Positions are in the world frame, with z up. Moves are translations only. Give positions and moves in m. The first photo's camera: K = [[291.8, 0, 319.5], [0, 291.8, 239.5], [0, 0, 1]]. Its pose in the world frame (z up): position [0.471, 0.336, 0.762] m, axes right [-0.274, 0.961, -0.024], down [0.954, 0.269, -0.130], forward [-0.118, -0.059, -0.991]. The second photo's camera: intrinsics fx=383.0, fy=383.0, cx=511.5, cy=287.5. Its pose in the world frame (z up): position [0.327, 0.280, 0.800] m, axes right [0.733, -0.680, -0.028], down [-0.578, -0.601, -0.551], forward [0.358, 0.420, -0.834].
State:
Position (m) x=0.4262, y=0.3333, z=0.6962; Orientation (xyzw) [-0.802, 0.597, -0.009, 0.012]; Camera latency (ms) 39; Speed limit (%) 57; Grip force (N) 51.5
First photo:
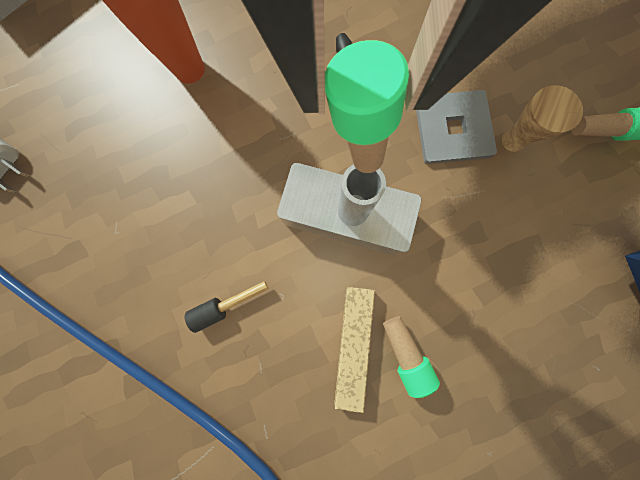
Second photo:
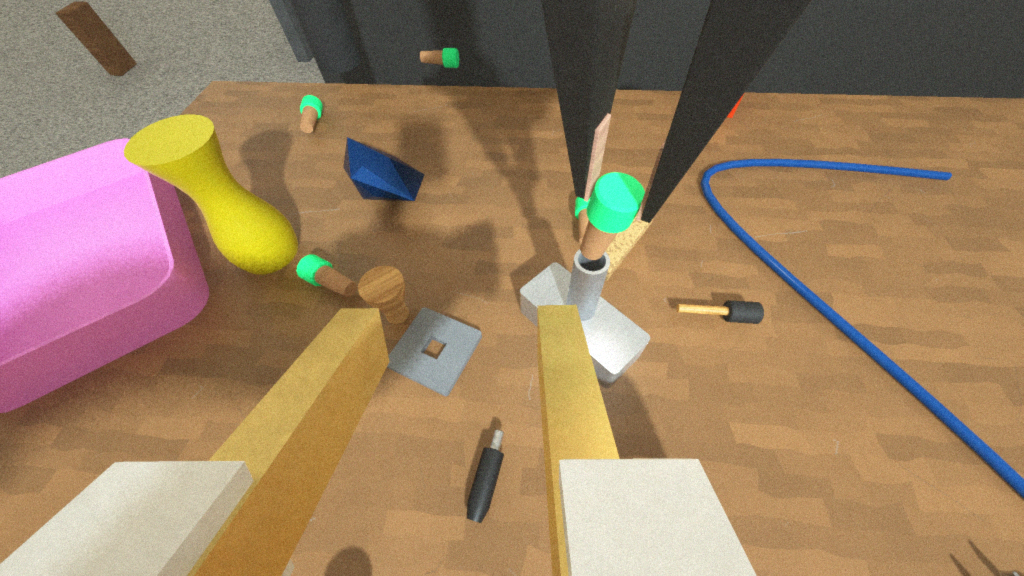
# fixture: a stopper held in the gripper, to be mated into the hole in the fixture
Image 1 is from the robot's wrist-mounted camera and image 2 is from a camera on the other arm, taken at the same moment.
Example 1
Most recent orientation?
[-0.802, 0.597, -0.009, 0.012]
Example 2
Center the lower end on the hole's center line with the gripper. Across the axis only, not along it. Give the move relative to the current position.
x=0.0045, y=0.0013, z=0.0000
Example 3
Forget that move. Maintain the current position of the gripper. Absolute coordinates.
x=0.4262, y=0.3333, z=0.6962
